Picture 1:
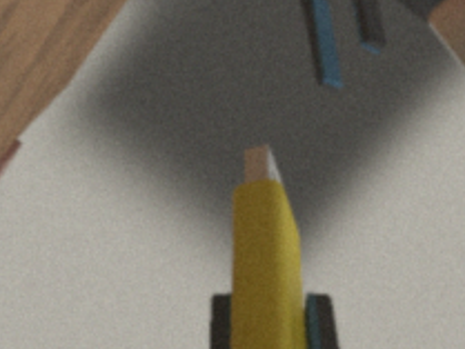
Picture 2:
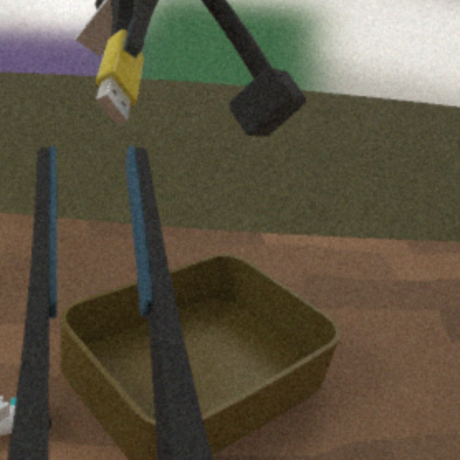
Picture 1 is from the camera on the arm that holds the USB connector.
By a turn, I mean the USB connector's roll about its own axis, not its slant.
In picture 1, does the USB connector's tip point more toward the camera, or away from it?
away
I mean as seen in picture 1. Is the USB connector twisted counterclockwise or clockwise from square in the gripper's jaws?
counterclockwise
